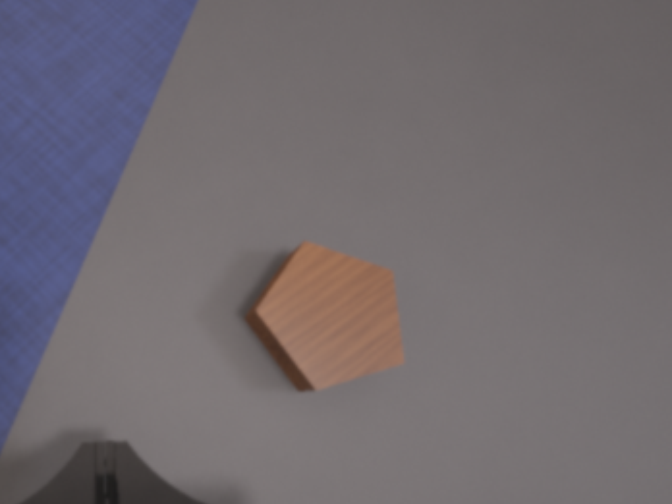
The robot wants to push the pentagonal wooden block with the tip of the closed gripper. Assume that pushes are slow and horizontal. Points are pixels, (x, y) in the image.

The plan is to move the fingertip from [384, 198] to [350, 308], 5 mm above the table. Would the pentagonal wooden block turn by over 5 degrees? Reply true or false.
true
